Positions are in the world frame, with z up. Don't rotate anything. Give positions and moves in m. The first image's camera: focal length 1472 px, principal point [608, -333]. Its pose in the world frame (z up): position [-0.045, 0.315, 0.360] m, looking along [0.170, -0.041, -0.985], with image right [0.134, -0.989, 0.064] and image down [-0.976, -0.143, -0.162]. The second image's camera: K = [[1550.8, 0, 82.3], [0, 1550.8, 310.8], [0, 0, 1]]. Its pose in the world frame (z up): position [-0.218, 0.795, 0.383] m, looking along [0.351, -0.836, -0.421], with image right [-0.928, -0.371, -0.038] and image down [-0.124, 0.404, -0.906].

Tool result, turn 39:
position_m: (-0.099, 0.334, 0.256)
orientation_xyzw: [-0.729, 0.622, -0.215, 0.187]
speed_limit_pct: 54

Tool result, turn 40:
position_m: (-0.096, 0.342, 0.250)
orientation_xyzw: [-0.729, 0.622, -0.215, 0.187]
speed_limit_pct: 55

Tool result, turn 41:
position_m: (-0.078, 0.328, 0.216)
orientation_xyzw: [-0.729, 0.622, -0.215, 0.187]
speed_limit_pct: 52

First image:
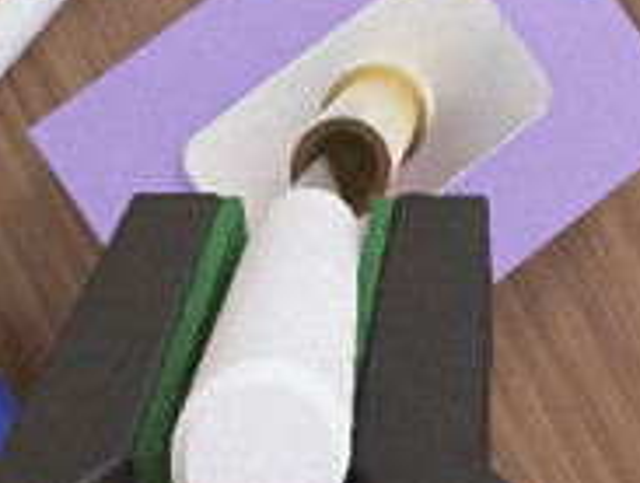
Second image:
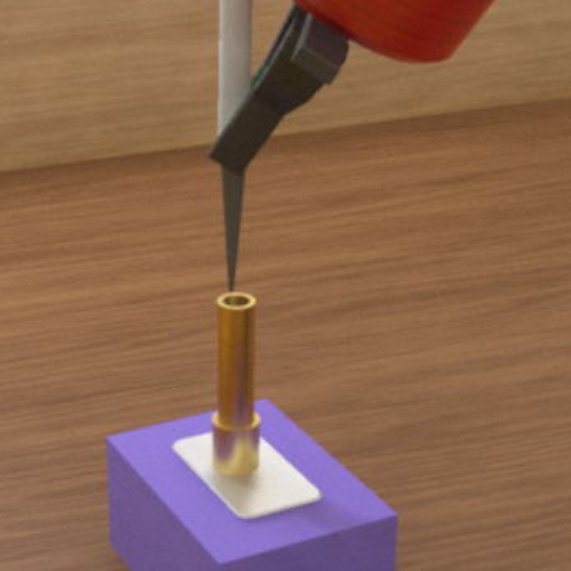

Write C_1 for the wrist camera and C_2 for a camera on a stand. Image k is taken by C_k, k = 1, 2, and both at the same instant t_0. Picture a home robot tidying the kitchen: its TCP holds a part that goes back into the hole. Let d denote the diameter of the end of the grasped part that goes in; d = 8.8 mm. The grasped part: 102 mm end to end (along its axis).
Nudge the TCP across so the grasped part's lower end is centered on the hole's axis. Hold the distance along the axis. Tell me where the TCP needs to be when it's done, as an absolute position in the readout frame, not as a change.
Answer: (-0.079, 0.326, 0.216)
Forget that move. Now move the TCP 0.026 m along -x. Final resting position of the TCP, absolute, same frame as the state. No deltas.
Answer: (-0.104, 0.328, 0.216)
